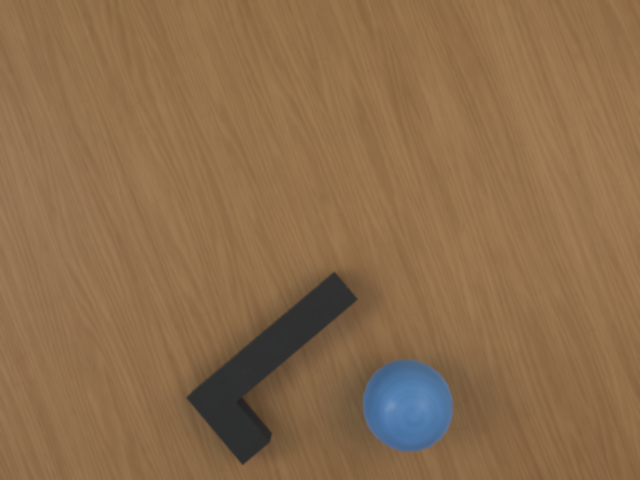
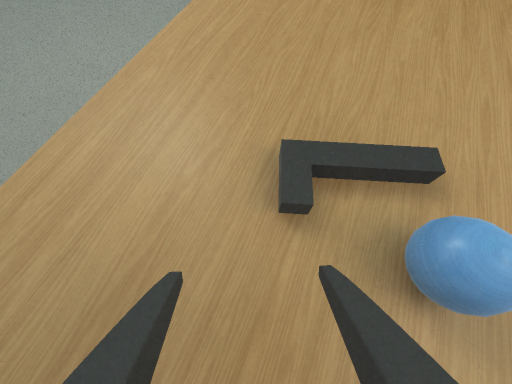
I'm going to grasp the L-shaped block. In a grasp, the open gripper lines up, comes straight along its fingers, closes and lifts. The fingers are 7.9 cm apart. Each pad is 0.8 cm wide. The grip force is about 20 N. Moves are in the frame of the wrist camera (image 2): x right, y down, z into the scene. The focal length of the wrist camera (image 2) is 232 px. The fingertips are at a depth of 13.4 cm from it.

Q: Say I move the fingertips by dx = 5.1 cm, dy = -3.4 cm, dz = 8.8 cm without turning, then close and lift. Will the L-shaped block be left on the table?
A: No.

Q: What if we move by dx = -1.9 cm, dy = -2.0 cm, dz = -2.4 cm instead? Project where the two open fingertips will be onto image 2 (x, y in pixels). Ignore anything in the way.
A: (124, 253) and (292, 246)

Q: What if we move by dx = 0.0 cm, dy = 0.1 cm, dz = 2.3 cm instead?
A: (193, 266) and (309, 261)
